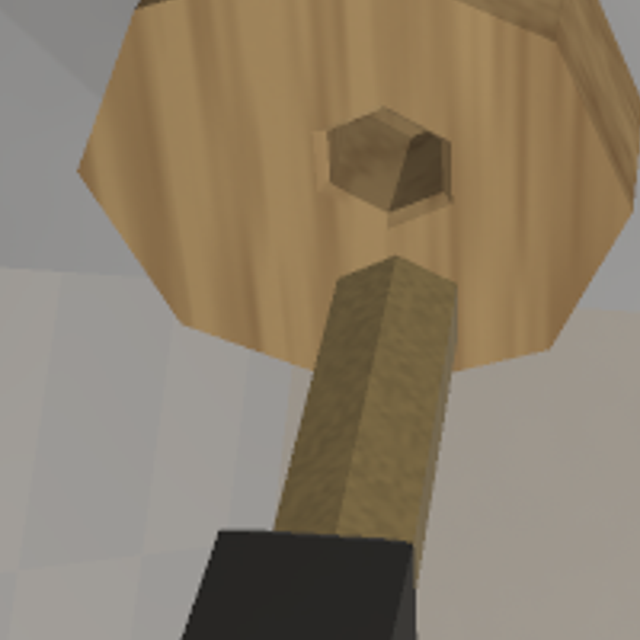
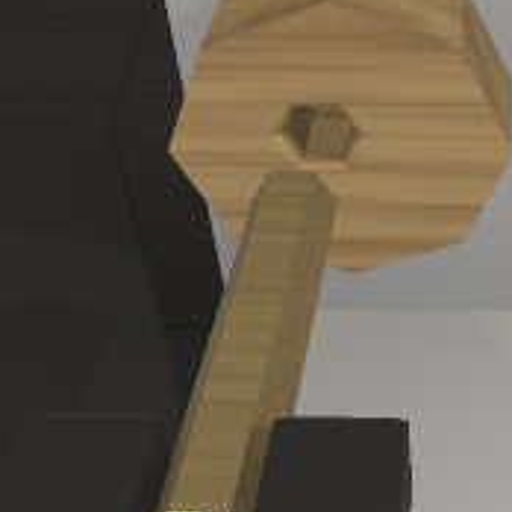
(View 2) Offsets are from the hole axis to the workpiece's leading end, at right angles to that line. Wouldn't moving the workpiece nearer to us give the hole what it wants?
No
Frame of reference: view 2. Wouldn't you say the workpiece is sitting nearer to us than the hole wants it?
Yes
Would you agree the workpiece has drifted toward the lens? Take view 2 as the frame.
Yes
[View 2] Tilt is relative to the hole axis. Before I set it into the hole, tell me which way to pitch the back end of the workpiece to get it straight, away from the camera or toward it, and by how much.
Away from the camera by 2°
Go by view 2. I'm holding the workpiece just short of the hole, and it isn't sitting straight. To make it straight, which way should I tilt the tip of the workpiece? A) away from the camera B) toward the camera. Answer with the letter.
B
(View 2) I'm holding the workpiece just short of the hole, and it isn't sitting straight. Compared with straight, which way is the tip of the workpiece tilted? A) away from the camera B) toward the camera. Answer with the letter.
A
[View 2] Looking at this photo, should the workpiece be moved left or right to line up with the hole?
It should be moved right.
